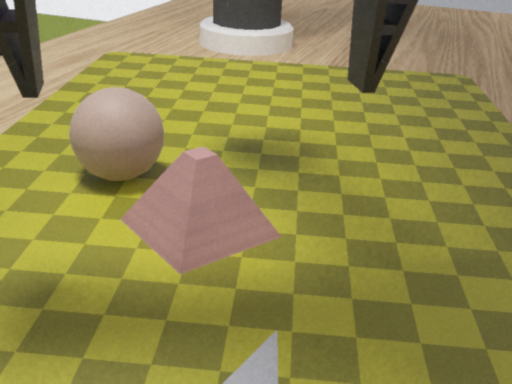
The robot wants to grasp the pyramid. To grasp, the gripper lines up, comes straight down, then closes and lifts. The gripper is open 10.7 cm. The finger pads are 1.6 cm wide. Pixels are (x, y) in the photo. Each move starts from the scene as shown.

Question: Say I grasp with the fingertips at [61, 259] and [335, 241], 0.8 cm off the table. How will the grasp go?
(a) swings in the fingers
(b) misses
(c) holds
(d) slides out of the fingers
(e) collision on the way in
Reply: d

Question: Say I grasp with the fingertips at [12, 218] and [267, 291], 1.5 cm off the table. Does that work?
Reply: No
